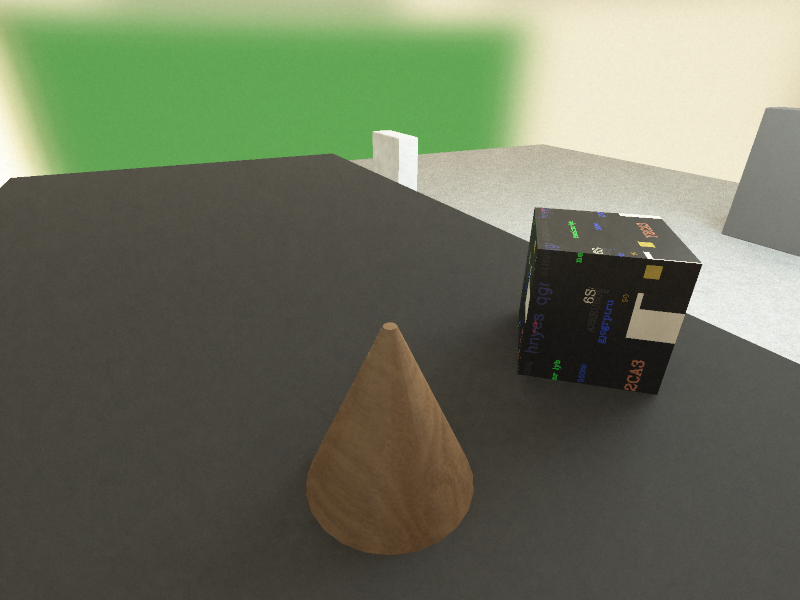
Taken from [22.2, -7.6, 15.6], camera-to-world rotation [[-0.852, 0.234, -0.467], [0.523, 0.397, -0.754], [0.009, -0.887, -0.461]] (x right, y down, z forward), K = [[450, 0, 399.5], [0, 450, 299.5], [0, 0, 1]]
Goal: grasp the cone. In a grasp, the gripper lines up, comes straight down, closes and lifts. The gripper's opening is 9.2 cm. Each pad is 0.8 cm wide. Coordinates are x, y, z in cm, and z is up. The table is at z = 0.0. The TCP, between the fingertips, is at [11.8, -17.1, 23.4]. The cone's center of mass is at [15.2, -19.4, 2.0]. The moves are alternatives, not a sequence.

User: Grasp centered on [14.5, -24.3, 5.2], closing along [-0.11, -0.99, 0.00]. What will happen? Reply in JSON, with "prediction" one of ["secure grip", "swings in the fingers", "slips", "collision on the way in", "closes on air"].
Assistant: {"prediction": "collision on the way in"}

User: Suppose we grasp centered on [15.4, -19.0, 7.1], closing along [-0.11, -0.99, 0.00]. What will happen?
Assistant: It's held firmly, and lifts cleanly.

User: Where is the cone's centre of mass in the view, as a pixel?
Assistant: [390, 440]

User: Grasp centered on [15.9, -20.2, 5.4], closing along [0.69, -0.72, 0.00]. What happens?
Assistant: It's held firmly, and lifts cleanly.

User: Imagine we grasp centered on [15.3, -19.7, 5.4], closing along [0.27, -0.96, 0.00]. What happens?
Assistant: It's held firmly, and lifts cleanly.
